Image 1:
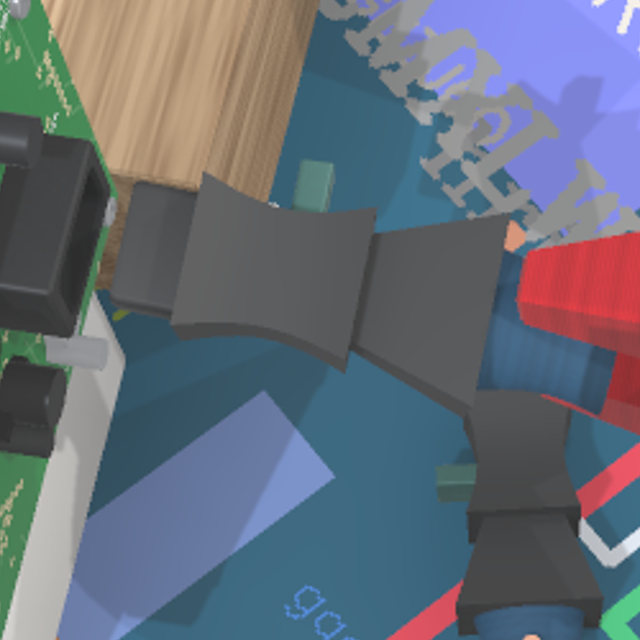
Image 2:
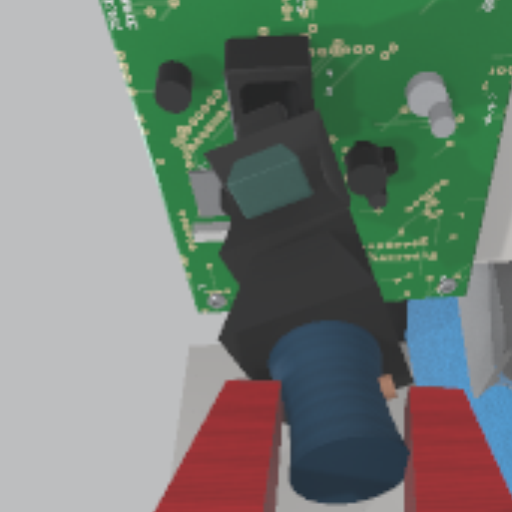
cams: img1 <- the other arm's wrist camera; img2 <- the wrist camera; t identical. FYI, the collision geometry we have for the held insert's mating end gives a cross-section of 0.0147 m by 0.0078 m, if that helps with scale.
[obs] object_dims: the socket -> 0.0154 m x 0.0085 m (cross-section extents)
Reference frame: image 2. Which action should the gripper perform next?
Swing the held insert's back end 7.6 degrees left, pivoting on its leading end. Twist it 14.9 degrees clockwise, as seen from its back end. Then slide it straight in.
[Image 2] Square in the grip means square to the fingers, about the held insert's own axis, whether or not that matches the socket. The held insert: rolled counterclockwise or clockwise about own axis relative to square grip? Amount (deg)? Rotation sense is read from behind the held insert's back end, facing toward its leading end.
16.8 degrees counterclockwise
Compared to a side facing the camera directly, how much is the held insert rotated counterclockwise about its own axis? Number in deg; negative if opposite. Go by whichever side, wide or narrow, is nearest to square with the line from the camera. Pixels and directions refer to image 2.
9.4
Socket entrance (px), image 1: [82, 240]
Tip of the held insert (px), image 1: [124, 244]
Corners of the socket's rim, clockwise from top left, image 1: [91, 166], [104, 198], [73, 314], [59, 285]
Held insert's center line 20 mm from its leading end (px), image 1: [293, 279]
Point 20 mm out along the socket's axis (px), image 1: [250, 266]
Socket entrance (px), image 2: [274, 127]
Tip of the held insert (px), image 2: [274, 145]
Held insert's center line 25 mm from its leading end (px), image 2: [301, 258]
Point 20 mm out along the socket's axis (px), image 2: [276, 213]
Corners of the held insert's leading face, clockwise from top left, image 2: [235, 118], [280, 100], [309, 170], [268, 185]
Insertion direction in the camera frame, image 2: [-0.07, -0.84, 0.54]
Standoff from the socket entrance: 5.0 mm
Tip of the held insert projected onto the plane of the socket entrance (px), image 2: [273, 125]
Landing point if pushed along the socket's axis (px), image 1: [83, 238]
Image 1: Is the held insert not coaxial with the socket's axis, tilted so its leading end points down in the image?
No
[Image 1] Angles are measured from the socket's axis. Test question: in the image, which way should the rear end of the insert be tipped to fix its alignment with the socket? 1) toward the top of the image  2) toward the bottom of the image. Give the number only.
1
